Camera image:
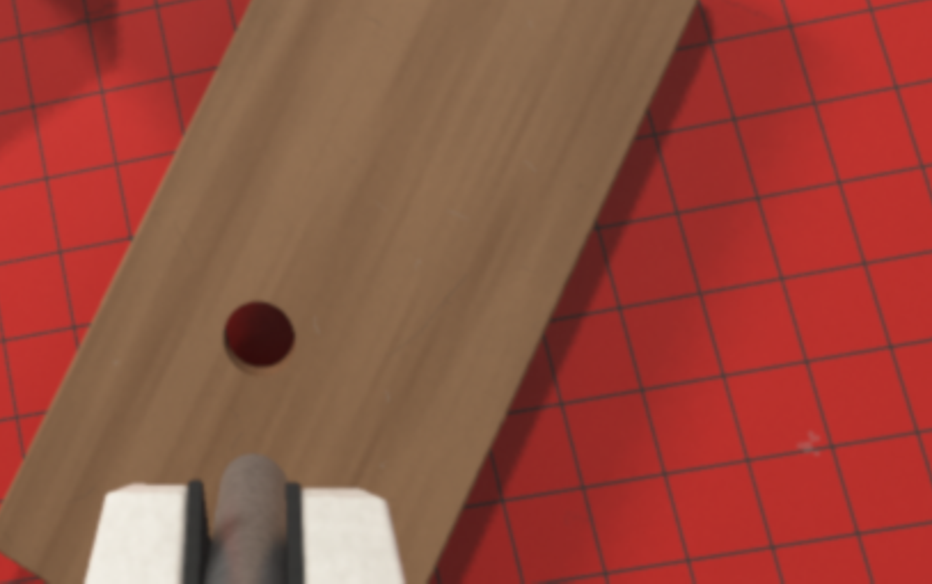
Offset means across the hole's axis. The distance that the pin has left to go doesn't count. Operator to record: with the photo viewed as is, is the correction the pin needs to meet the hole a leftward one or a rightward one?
Leftward

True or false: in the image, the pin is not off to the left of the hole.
True

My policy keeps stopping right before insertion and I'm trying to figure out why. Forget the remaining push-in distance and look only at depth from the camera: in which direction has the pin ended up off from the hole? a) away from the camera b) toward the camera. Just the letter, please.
a

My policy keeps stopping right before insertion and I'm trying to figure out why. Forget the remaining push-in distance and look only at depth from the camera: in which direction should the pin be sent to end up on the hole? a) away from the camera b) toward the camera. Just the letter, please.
b

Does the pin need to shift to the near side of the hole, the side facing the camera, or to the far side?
near
